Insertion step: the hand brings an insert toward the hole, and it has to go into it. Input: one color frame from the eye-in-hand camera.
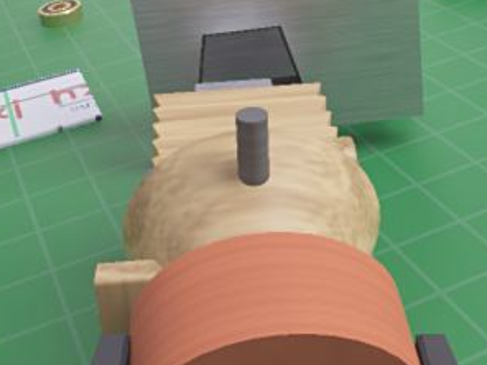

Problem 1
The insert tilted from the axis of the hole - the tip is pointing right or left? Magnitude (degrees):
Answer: 5° left
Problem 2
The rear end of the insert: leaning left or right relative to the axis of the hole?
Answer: right
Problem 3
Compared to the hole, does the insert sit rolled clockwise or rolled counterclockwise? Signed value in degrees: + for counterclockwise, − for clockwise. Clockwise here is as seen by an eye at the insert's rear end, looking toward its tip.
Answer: -5
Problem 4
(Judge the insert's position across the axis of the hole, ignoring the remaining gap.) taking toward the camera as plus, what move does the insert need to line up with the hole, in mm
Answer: +7.4 mm
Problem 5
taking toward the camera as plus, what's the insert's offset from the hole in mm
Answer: -7.4 mm
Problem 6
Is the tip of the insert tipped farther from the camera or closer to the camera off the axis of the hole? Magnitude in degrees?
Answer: 0°
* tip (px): x=234, y=109
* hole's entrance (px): x=246, y=63
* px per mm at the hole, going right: 3.6
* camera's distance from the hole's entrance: 23.7 cm
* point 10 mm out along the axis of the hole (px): x=246, y=79
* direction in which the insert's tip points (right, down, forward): [-0.09, -0.42, 0.91]
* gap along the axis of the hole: 13.4 mm
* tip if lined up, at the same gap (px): x=246, y=84
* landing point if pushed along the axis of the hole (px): x=234, y=86
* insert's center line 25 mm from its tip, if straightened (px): x=232, y=158
